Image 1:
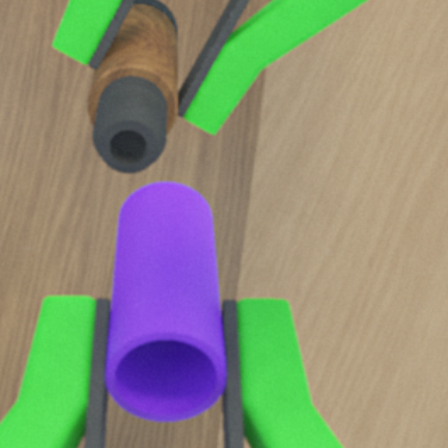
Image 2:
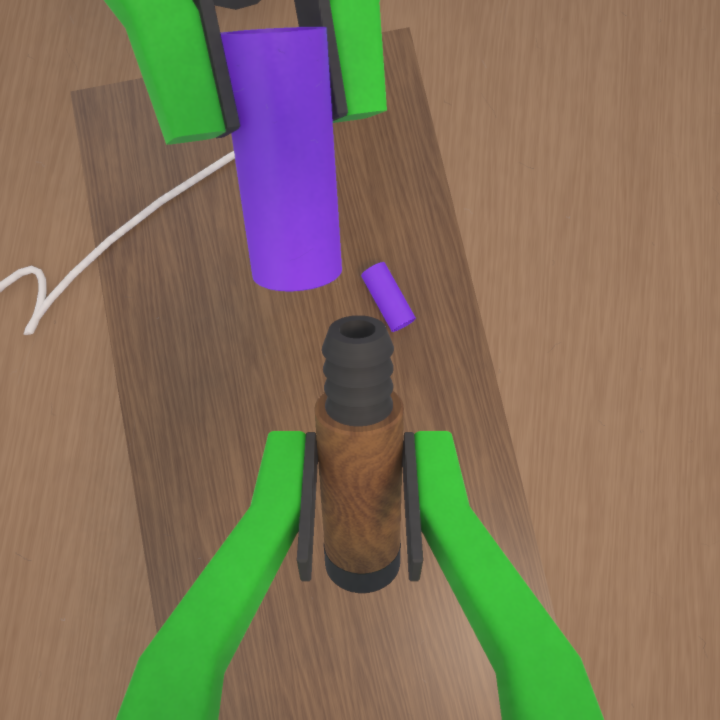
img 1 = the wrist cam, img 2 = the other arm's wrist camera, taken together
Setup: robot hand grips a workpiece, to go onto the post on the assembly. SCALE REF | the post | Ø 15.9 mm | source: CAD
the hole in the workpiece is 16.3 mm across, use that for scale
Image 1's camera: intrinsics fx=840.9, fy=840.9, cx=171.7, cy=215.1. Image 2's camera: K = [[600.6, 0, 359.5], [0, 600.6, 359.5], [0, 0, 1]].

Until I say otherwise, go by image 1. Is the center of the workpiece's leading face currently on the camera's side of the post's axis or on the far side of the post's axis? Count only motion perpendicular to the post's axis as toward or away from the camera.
far side
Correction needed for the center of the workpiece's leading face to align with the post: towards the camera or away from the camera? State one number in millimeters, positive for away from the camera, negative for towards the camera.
-11.3
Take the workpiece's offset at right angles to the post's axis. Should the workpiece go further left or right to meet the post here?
left
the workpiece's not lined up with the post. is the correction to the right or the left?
to the left
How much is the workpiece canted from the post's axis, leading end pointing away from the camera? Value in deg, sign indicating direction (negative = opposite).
-2
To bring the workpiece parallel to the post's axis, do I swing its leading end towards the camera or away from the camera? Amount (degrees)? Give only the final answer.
away, 2°
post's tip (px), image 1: (128, 147)
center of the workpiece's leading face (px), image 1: (165, 222)
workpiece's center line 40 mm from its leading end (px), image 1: (165, 354)
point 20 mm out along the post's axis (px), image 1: (123, 193)
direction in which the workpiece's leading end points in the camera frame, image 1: [-0.01, -0.54, 0.84]
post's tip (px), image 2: (357, 329)
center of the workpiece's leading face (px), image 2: (297, 273)
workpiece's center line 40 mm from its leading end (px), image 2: (275, 66)
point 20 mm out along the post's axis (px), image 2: (355, 240)
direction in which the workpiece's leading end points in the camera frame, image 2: [0.04, 0.85, 0.52]
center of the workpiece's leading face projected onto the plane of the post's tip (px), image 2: (300, 315)
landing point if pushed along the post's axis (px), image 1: (165, 197)
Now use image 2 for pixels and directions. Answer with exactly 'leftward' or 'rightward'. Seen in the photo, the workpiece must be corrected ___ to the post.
rightward
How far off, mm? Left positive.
12.2 mm
